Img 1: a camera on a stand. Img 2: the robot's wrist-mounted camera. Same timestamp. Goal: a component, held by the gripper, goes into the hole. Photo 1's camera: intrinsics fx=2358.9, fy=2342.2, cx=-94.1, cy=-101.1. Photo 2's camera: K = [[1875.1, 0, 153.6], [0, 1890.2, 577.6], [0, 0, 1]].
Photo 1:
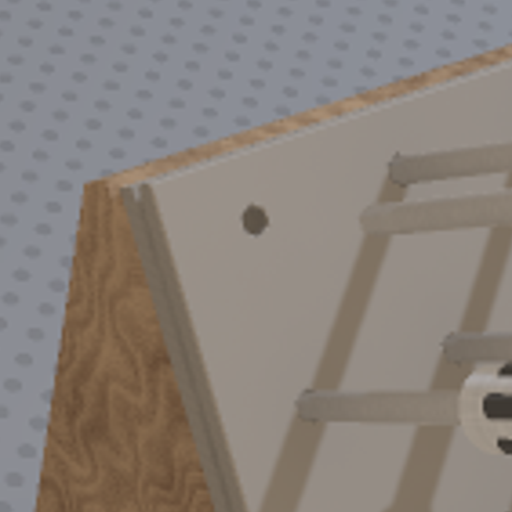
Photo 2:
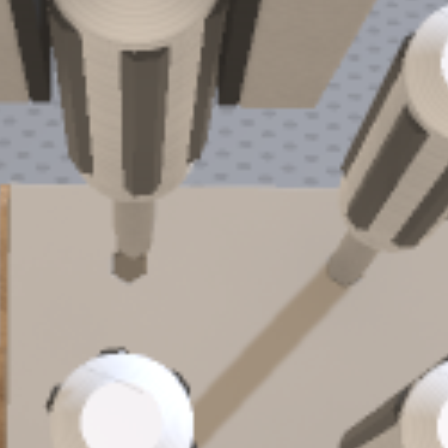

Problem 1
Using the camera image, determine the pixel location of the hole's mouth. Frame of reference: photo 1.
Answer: (255, 220)

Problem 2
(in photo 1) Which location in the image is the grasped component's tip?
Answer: (370, 220)

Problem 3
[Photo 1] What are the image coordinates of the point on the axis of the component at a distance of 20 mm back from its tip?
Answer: (445, 213)

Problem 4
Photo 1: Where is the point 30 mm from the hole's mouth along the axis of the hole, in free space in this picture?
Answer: (354, 210)

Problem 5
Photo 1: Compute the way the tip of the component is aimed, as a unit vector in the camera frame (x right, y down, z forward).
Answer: [-0.41, 0.18, 0.89]

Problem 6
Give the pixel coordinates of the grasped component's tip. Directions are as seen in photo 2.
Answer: (134, 239)

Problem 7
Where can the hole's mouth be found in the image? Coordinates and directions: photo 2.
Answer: (128, 264)

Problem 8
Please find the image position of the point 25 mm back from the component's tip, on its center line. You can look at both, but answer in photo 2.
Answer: (134, 201)

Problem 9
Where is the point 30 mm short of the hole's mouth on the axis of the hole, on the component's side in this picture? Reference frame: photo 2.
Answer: (127, 226)

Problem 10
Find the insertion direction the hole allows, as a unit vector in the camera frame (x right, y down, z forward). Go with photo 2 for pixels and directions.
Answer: [-0.01, 0.01, 1.00]

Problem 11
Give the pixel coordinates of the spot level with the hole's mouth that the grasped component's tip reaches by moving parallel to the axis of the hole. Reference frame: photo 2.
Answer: (133, 279)

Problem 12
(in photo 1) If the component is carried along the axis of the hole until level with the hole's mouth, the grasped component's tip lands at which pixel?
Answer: (262, 231)

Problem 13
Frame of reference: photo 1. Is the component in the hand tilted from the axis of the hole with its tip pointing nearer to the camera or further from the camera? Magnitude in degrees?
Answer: 0°

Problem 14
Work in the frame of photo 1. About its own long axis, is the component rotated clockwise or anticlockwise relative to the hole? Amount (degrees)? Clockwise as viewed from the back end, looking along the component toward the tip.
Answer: 0°

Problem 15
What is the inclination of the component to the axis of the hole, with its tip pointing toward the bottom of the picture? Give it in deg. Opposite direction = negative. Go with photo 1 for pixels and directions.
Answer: 0

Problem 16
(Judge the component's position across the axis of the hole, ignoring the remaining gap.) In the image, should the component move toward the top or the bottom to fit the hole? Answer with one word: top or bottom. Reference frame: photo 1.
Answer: top

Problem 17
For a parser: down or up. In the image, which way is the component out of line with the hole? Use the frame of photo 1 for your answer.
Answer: down

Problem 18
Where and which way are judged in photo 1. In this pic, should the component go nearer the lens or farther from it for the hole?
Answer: Nearer

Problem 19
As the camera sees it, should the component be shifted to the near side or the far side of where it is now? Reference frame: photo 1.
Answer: the near side
